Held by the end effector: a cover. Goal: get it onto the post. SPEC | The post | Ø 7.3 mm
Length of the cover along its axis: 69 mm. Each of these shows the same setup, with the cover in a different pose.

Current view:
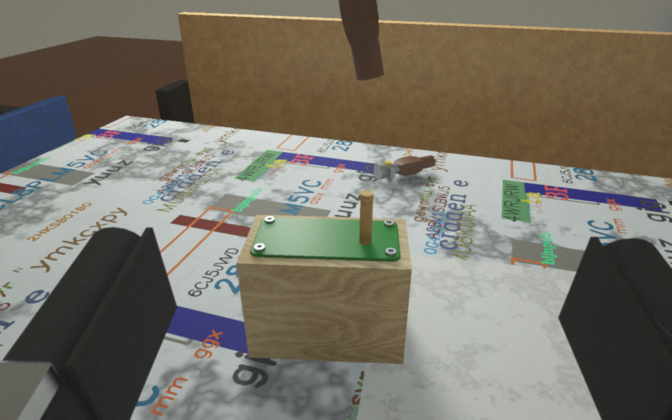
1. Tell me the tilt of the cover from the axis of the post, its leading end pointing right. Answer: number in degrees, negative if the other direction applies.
11.5

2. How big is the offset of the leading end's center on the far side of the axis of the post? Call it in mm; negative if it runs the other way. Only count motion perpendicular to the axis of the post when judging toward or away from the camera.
0.2

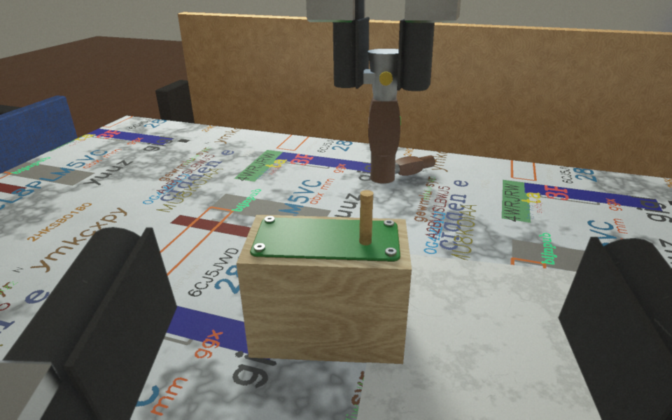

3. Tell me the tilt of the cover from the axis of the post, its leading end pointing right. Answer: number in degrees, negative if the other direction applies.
1.0

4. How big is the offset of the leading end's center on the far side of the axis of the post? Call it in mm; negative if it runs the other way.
9.2

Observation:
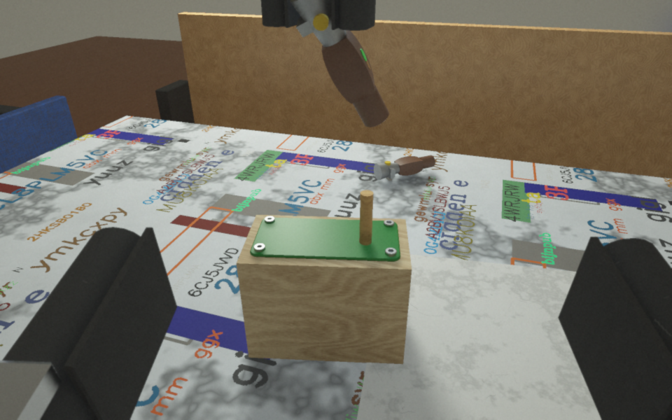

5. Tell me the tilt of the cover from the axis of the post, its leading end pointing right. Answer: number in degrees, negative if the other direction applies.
26.4

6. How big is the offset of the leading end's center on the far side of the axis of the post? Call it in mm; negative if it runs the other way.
-2.6

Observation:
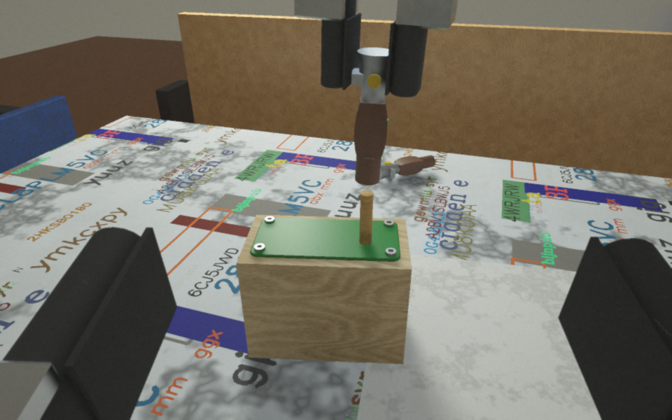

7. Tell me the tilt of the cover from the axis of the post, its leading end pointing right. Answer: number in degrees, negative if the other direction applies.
-2.1

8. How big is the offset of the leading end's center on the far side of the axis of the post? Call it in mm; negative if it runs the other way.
4.0

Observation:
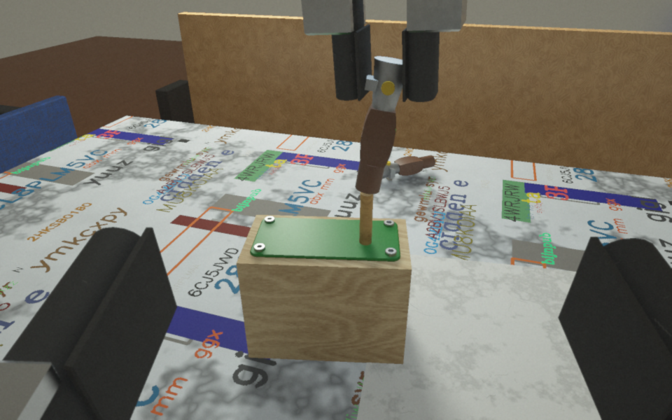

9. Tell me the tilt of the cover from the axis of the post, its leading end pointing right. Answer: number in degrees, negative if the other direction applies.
-8.7

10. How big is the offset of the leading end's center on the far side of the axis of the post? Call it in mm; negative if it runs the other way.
-0.2

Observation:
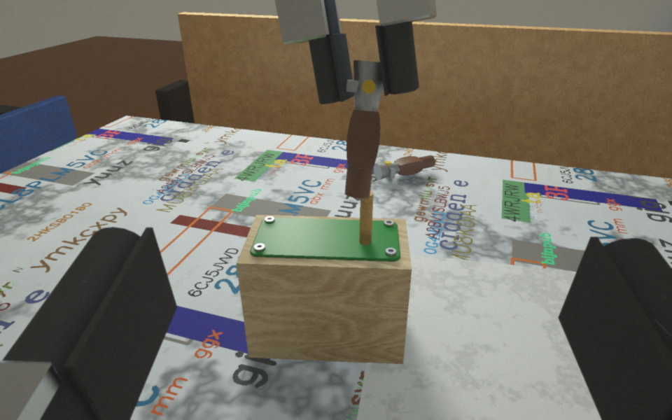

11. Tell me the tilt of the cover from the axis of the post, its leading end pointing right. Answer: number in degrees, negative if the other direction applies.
-4.7

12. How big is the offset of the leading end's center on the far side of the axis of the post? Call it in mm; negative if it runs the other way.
-6.0

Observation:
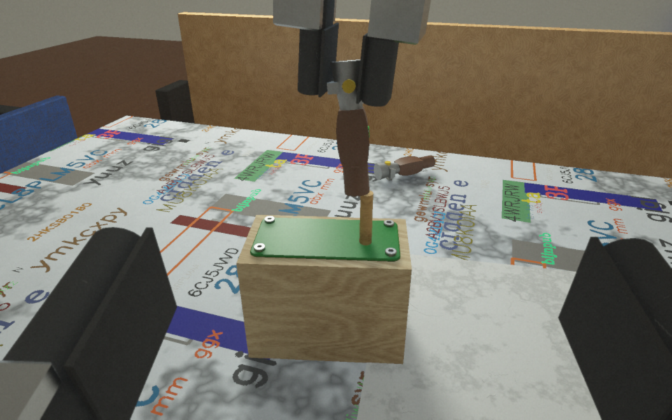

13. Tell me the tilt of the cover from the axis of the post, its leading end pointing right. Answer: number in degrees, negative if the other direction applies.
5.0

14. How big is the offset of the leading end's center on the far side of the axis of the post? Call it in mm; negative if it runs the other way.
-3.2
